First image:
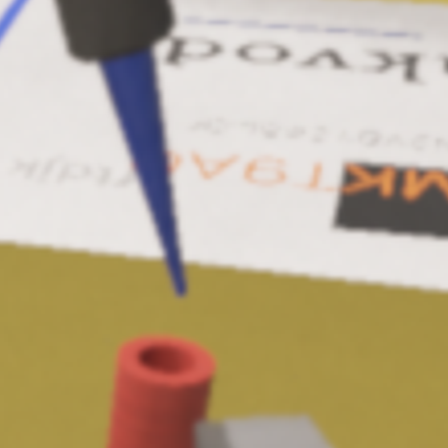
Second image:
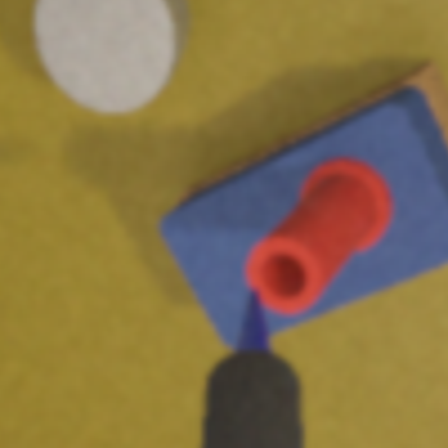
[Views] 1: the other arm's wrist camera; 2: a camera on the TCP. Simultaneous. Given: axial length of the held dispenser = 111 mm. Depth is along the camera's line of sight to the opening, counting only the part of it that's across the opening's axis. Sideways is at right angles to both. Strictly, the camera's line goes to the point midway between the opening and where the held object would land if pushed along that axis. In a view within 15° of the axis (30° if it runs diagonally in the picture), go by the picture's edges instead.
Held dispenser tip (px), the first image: (182, 294)
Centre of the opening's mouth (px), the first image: (166, 359)
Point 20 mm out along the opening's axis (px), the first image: (185, 218)
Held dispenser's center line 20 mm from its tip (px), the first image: (146, 142)
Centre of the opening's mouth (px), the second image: (283, 276)
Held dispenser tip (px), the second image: (254, 292)
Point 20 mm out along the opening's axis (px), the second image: (239, 325)
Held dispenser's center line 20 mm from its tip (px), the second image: (253, 350)
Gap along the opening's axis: 10 mm
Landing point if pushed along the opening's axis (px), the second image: (277, 267)
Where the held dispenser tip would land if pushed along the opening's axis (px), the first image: (172, 365)
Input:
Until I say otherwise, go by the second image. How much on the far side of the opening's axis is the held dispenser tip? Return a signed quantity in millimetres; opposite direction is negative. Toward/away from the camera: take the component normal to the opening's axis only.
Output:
0
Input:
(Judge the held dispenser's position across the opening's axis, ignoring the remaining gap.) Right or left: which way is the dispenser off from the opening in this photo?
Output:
It's off to the left.
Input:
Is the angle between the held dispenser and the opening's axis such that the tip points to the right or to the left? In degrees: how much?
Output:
17° left
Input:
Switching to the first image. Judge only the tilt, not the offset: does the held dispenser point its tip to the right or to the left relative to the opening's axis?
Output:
Right
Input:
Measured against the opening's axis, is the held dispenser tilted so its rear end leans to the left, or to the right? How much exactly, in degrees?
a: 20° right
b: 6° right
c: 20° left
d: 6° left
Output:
c
